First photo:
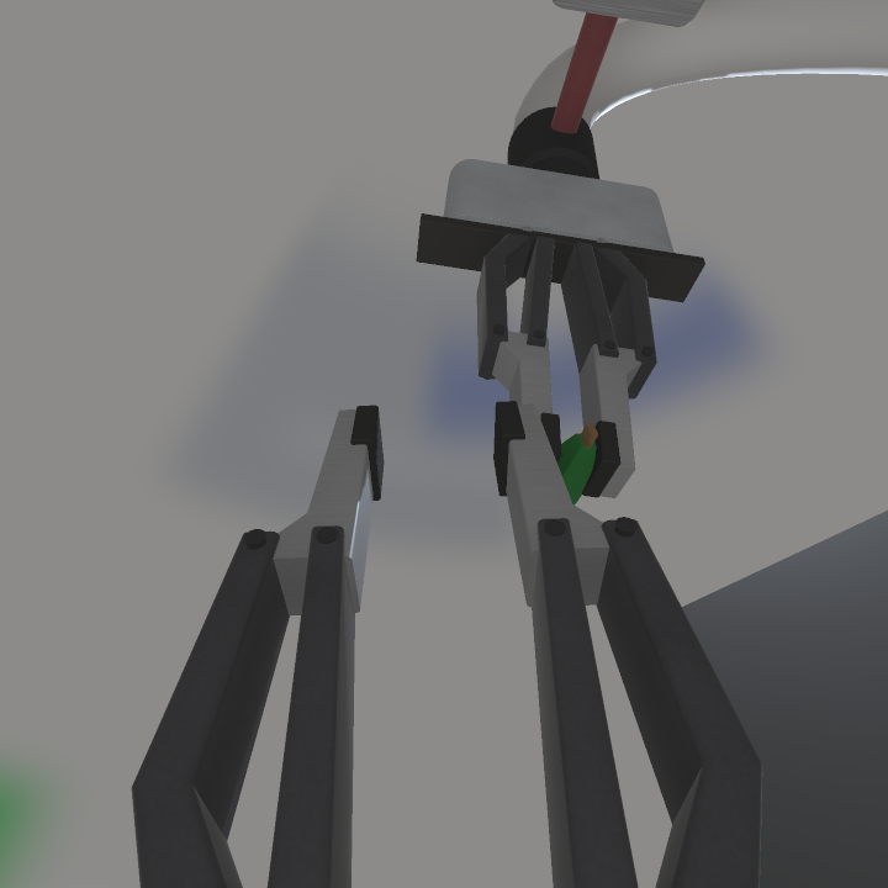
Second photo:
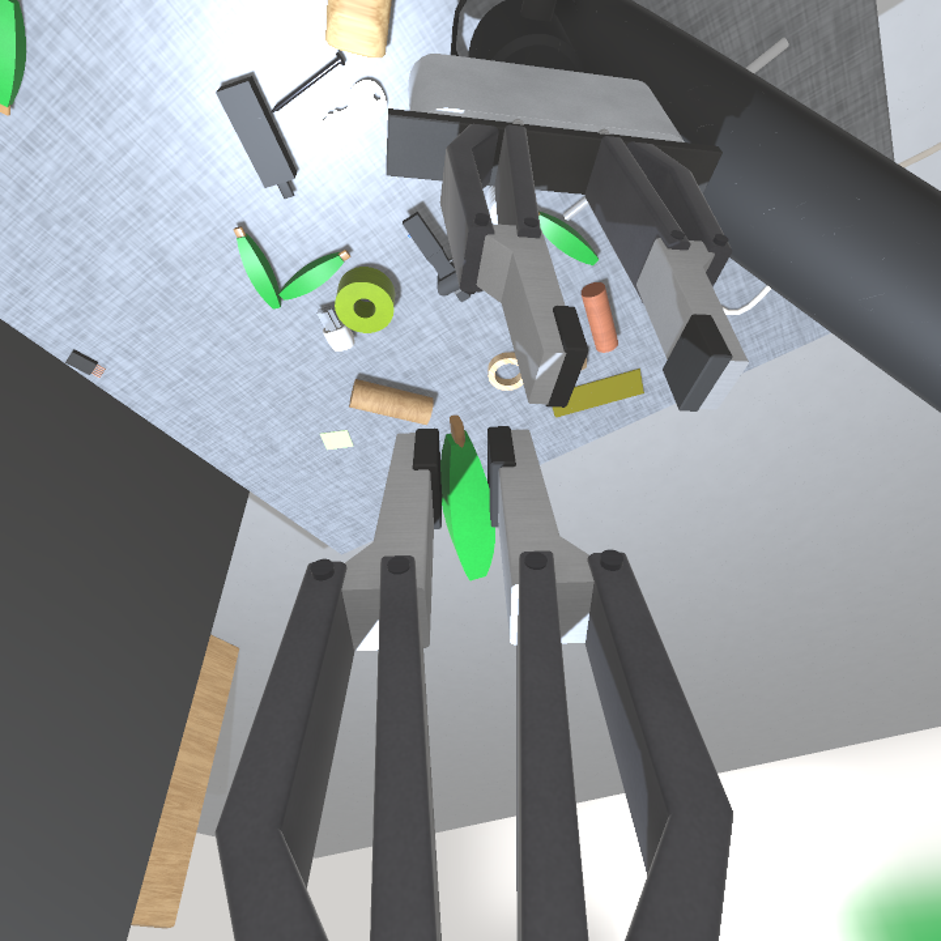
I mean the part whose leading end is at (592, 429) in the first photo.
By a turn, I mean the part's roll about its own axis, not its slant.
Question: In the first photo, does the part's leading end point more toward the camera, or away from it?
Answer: toward
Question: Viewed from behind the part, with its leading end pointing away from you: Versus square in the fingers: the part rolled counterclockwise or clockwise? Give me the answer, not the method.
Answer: clockwise
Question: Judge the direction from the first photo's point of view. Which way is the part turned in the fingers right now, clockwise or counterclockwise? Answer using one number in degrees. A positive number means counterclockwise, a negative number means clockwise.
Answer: +15
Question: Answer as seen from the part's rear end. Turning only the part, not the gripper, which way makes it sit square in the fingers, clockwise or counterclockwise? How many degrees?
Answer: counterclockwise, 15°
